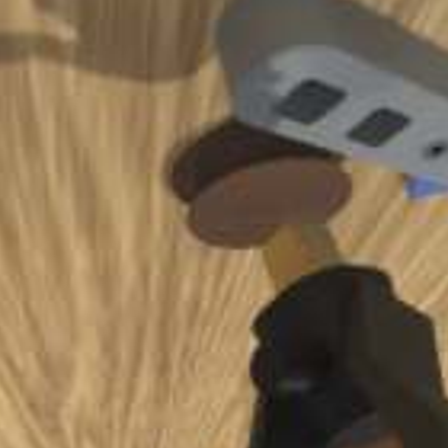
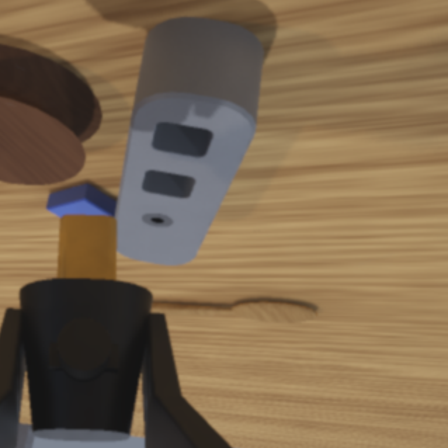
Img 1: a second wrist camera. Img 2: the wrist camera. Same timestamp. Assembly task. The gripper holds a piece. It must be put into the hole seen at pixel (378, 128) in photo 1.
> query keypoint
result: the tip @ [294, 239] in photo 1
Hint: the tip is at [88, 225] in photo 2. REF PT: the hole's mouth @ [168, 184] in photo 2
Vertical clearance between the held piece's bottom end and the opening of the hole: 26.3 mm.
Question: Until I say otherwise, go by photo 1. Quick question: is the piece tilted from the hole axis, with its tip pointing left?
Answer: yes
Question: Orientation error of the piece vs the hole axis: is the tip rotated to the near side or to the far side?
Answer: far side
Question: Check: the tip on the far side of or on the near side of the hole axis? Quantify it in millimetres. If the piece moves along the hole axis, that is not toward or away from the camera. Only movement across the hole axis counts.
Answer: near side, 6.0 mm
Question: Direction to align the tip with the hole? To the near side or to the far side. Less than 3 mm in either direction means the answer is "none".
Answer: far side
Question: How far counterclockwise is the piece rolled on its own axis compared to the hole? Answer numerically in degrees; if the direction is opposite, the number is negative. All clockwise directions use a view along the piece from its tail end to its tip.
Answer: 1
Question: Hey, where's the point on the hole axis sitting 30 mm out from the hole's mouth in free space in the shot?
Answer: [414, 226]
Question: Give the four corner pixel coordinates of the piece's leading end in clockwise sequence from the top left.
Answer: [289, 219], [330, 226], [298, 259], [257, 253]
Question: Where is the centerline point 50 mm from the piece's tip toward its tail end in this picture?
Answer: [374, 426]
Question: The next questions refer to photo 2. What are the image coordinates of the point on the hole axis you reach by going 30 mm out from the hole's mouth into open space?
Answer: [153, 281]
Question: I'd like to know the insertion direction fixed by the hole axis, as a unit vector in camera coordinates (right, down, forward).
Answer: [0.18, -0.91, 0.39]
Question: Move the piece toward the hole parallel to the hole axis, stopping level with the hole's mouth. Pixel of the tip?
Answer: [106, 134]
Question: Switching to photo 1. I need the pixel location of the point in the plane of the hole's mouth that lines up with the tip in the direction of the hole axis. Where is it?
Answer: [269, 150]
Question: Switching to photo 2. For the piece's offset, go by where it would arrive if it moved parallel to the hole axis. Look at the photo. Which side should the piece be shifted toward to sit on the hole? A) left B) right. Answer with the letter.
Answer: B
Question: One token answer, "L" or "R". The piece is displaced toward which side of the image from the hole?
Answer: L
